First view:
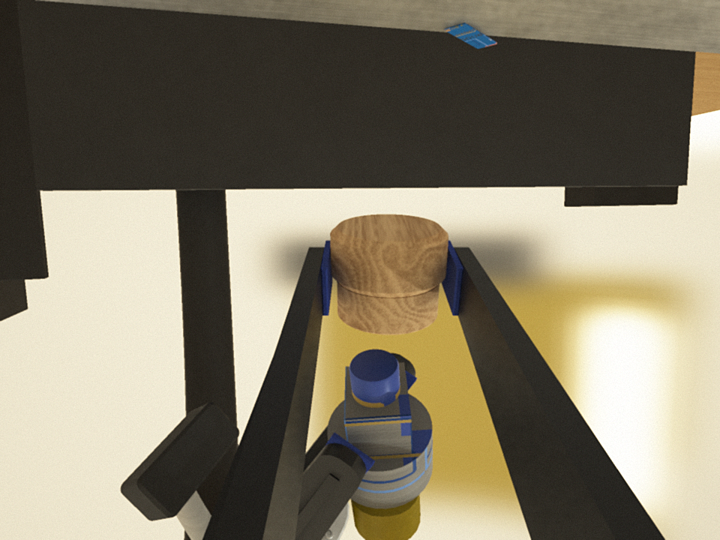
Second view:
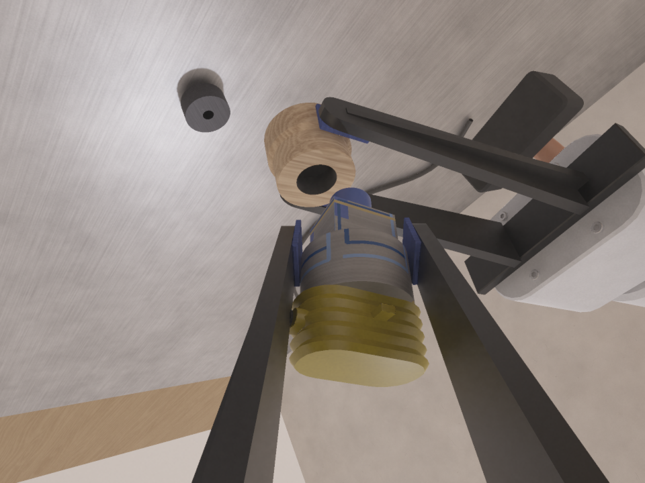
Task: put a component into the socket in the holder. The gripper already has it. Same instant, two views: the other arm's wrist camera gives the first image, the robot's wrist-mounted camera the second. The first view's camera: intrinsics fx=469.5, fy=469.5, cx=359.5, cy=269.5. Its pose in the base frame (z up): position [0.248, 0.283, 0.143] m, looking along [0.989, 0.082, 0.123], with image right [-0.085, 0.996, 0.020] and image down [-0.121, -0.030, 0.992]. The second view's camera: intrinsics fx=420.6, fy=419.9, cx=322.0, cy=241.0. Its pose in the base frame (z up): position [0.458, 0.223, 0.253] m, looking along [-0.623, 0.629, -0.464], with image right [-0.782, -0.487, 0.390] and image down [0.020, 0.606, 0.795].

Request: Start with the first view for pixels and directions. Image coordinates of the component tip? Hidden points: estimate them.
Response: [373, 364]

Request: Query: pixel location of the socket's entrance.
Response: [387, 312]

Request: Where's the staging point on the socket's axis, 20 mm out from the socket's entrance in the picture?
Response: [385, 375]

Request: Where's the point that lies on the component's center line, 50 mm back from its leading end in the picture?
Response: [384, 484]

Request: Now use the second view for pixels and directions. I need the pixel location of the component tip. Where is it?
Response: [350, 201]

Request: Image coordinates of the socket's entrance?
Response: [316, 180]

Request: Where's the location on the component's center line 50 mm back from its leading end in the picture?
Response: [359, 350]

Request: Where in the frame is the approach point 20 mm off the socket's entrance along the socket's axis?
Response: [329, 225]

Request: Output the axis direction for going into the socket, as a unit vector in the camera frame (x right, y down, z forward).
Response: [-0.20, -0.78, 0.59]

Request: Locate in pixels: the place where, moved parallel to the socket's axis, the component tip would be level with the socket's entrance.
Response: [341, 176]

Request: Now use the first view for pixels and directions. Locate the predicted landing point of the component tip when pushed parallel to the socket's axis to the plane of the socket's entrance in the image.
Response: [374, 325]

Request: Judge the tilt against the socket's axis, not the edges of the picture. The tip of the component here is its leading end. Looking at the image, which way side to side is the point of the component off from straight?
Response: Left

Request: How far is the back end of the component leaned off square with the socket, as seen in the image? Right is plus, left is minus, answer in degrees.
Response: 4°

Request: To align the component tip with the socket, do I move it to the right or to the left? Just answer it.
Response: Right

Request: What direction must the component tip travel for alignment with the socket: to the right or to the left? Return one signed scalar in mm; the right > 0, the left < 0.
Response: 3.4

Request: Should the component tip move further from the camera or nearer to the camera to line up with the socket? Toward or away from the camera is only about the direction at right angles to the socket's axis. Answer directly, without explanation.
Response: Further

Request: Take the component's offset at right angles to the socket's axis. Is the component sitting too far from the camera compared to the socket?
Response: No

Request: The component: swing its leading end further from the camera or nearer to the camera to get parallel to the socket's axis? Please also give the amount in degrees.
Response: Further, 10 deg
